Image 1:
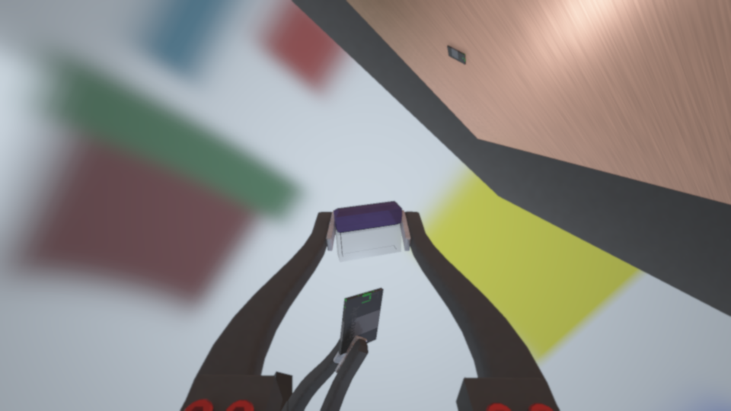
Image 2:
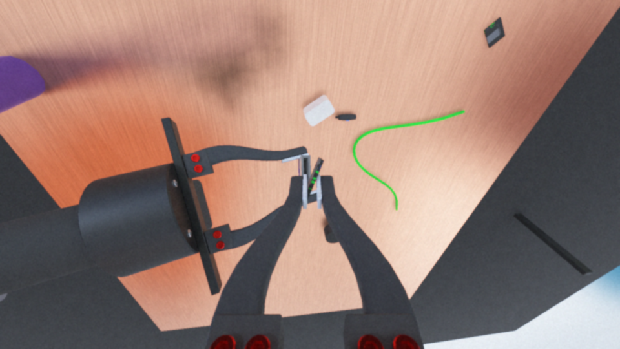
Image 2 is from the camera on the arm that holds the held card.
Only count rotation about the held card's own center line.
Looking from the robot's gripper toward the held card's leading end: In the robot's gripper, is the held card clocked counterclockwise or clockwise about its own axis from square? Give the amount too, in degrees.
23° clockwise
